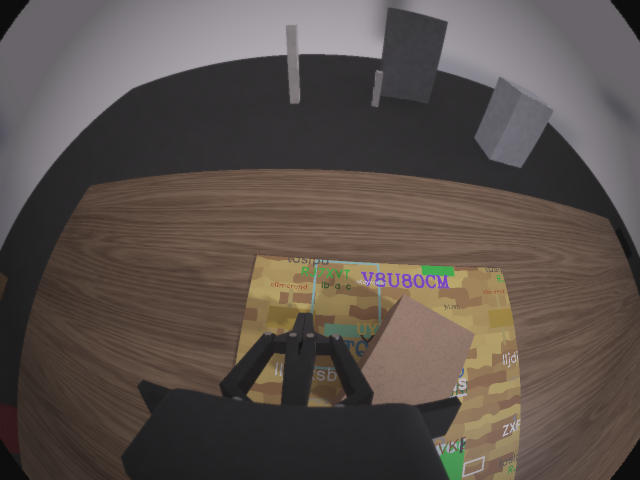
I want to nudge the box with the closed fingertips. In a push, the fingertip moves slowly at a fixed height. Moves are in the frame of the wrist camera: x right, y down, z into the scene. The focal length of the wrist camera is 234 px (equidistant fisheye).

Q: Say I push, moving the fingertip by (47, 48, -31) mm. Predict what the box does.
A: It slides, and turns counterclockwise by about 50° (seen from above).
